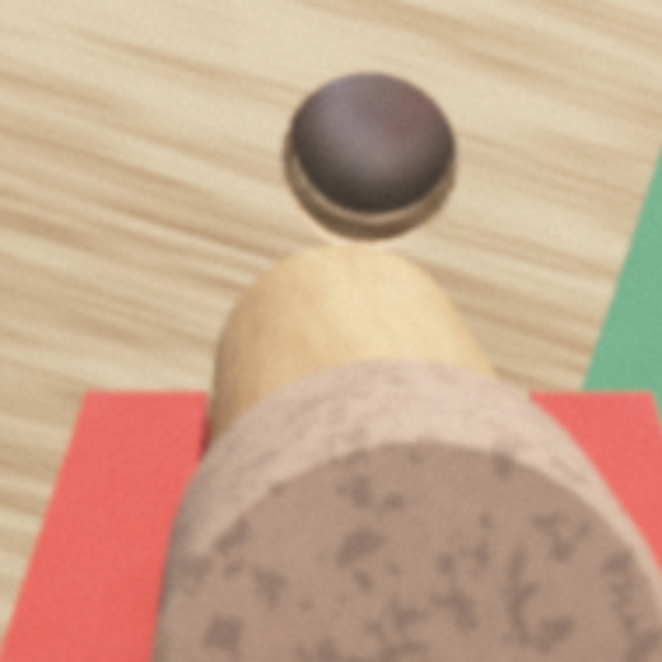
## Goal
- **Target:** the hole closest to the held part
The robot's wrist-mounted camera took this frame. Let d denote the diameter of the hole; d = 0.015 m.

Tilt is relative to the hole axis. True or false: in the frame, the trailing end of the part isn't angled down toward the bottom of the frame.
True
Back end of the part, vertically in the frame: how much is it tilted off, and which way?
2.6°, up
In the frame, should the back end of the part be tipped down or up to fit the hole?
down
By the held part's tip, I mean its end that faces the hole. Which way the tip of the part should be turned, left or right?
It should be turned to the right.
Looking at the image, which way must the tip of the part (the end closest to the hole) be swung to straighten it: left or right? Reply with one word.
right
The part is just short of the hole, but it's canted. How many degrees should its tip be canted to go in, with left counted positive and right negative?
-3.8°
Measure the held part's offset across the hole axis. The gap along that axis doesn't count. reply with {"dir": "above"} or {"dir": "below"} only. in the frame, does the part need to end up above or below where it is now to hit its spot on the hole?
{"dir": "above"}
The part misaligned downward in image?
Yes
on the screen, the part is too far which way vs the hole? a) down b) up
a
